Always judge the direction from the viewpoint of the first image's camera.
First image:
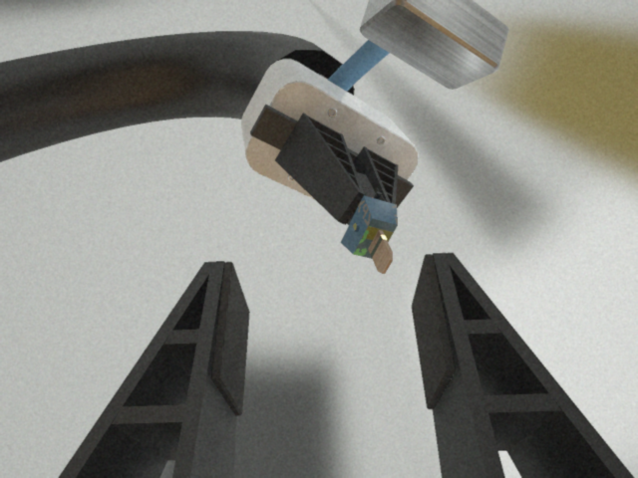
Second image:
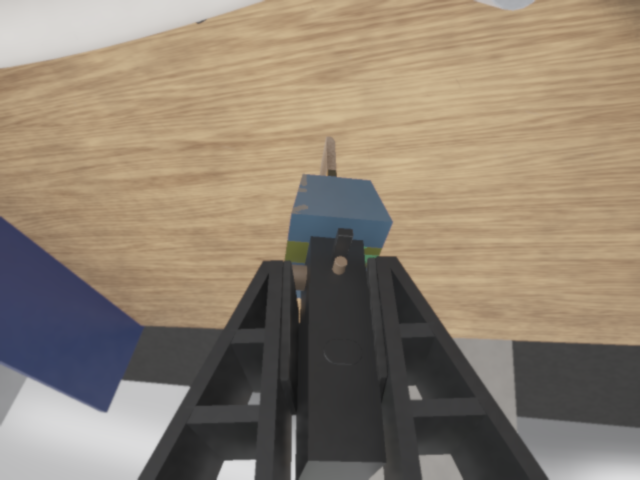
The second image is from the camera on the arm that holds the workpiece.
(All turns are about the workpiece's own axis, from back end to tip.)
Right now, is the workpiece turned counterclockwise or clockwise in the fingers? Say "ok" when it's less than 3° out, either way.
Counterclockwise

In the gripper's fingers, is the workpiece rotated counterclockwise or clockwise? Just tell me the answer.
Counterclockwise
